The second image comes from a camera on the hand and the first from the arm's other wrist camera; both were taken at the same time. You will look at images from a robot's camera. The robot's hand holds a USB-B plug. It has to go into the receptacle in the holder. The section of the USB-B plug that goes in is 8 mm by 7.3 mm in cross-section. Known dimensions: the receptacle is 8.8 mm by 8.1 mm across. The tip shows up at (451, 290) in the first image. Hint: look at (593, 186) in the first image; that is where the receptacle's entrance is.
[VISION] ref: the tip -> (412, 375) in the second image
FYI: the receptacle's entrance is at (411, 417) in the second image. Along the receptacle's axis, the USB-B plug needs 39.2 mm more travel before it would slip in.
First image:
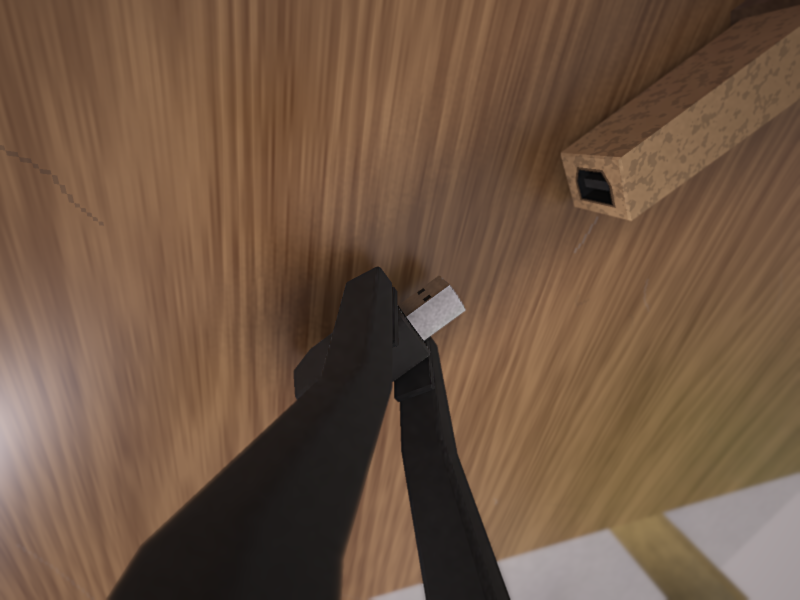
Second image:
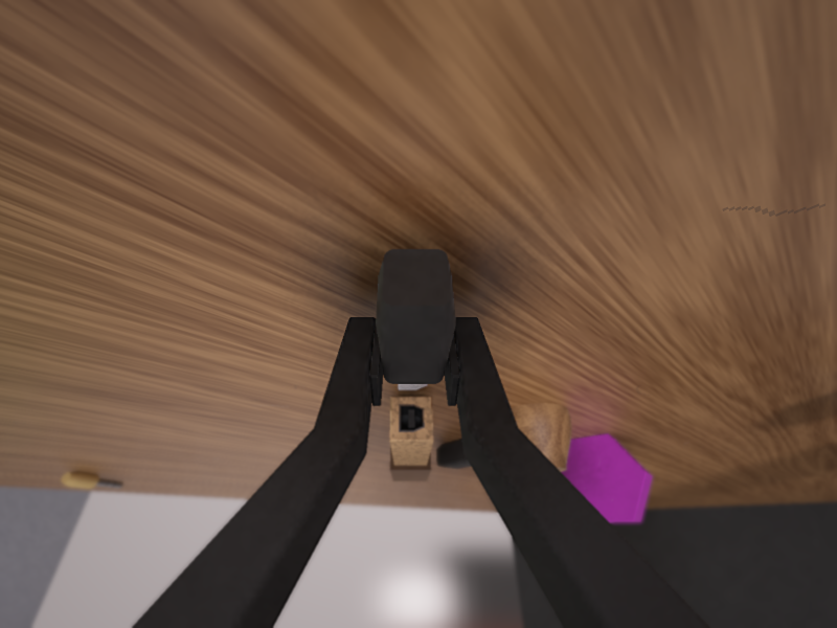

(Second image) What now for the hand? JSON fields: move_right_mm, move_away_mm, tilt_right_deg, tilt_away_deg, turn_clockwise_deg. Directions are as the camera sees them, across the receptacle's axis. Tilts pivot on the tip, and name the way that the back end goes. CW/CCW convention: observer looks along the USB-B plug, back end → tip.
{"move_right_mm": 0.1, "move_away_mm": 0.1, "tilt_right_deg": 0, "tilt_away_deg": 0, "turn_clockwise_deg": 0}
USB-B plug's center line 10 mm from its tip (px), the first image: (416, 316)
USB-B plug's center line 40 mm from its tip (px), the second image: (416, 278)
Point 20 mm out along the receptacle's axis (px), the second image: (412, 399)
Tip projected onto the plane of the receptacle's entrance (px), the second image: (411, 418)
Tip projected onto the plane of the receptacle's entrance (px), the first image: (593, 186)
